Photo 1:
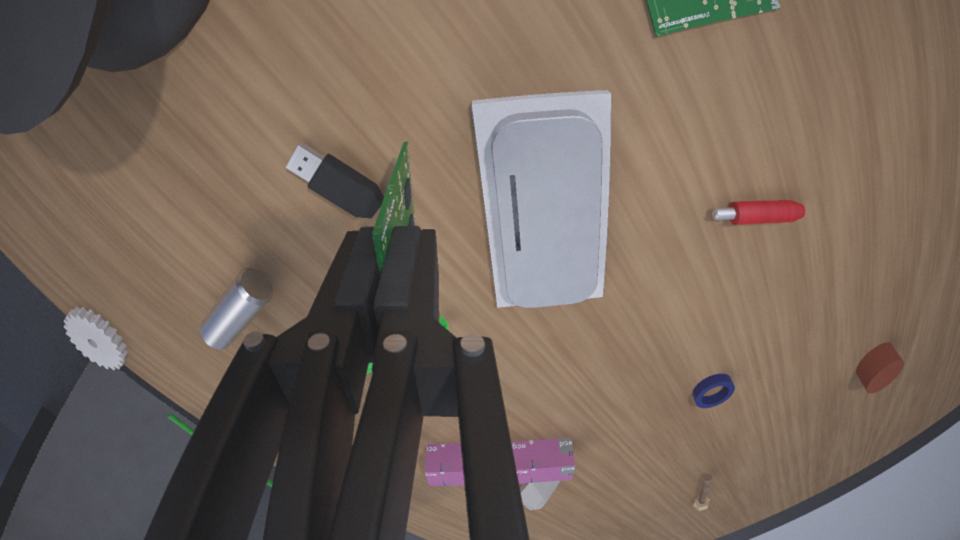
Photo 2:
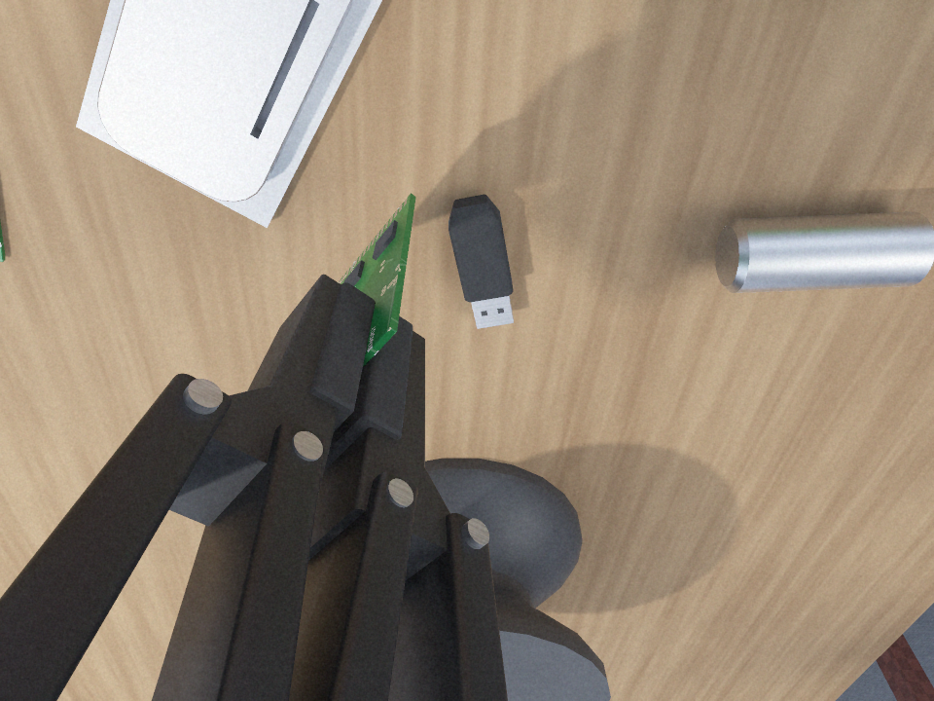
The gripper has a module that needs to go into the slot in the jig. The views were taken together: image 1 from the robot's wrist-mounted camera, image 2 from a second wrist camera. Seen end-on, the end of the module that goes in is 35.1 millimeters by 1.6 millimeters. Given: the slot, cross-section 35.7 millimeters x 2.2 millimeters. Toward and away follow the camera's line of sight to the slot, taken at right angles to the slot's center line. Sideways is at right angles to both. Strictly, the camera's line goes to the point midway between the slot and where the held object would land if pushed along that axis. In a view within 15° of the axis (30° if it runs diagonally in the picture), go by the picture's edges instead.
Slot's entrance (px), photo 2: (282, 73)
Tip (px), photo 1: (409, 186)
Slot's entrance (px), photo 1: (515, 215)
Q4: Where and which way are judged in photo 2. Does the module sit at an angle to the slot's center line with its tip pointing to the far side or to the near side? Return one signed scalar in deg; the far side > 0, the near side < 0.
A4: 0
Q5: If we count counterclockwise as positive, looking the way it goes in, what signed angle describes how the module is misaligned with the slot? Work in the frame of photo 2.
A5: -6°
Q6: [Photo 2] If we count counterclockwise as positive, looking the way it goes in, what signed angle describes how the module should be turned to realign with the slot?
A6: 6°
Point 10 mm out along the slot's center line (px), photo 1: (517, 228)
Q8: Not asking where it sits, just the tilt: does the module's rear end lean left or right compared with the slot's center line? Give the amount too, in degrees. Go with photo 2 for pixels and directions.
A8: 0°
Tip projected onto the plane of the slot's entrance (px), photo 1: (412, 174)
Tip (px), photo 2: (373, 243)
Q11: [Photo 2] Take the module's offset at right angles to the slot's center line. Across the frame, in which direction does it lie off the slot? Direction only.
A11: right
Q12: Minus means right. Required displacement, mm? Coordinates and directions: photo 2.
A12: 35.8 mm
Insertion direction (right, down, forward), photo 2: [-0.01, -0.62, 0.79]
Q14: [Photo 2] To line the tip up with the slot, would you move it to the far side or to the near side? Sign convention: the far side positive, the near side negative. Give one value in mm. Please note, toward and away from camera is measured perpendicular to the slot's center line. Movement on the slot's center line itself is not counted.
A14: -24.9
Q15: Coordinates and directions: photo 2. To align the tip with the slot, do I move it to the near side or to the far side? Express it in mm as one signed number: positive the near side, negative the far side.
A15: +24.9
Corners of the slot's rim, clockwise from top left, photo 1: (509, 175), (515, 174), (521, 250), (516, 251)
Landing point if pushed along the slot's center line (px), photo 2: (377, 226)
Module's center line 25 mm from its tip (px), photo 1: (400, 223)
